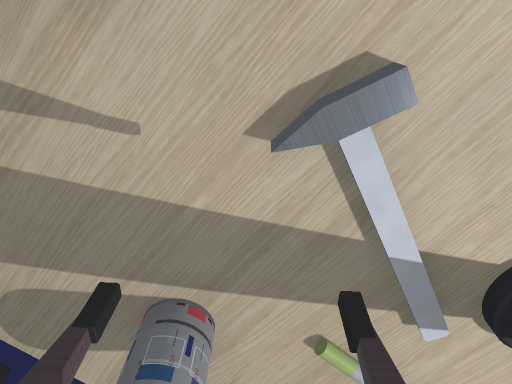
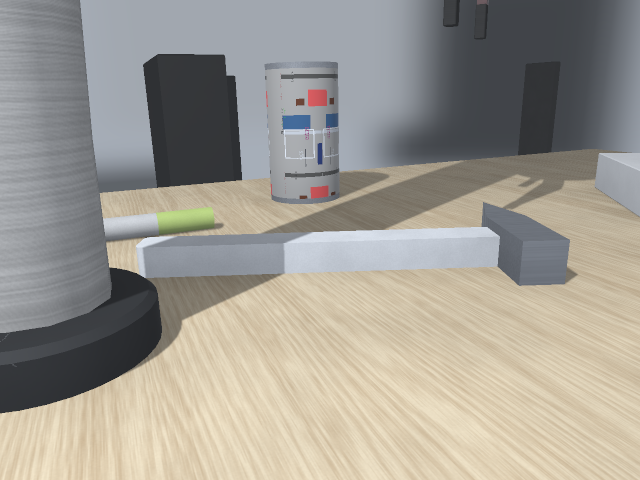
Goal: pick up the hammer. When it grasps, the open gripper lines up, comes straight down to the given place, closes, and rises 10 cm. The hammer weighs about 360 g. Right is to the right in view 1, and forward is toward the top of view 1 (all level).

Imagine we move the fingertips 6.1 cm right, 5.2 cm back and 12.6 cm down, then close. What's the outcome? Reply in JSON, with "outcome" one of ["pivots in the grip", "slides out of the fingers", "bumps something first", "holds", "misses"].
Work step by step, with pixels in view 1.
Open fingertips: [269, 233] and [380, 236]
Their height above the table: 0.6 cm
Way in: a finger hits the hammer at [385, 248].
Answer: {"outcome": "bumps something first"}

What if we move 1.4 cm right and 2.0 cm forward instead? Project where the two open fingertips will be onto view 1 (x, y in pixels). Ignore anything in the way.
[150, 248] and [381, 256]

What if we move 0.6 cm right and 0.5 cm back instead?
[138, 298] and [352, 306]

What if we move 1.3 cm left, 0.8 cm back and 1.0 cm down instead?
[103, 287] and [301, 295]

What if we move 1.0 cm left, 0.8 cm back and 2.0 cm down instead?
[117, 271] and [305, 278]
